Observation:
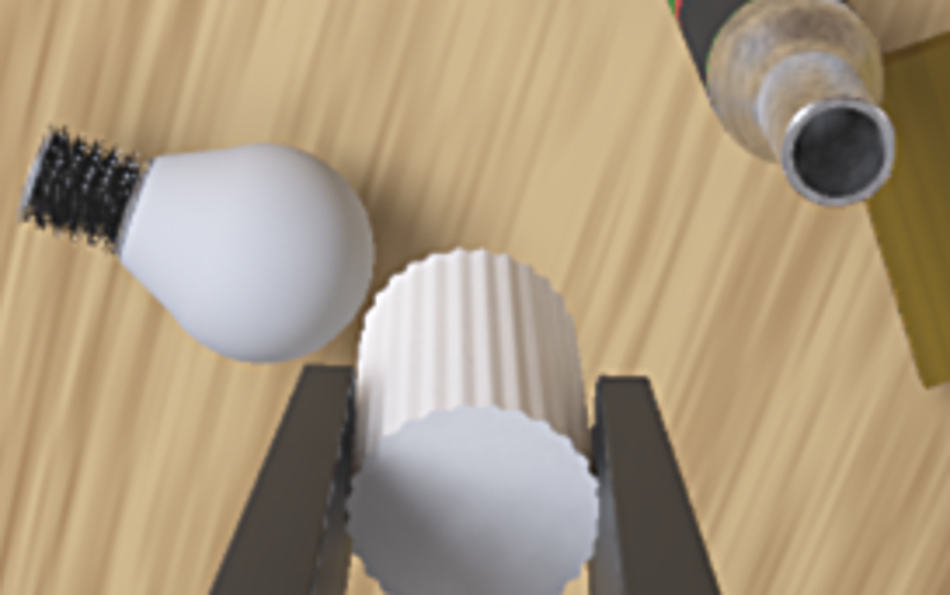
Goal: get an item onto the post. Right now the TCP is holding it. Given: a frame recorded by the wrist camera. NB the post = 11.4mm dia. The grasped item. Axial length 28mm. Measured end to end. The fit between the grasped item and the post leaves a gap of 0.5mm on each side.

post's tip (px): (839,152)
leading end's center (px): (469,348)
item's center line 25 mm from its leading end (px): (473,497)
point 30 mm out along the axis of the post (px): (906,268)
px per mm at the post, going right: 10.2
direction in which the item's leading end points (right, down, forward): [-0.02, -0.36, 0.93]
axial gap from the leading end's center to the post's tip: 25.8 mm
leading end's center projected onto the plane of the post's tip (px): (468,239)
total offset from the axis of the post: 37.0 mm
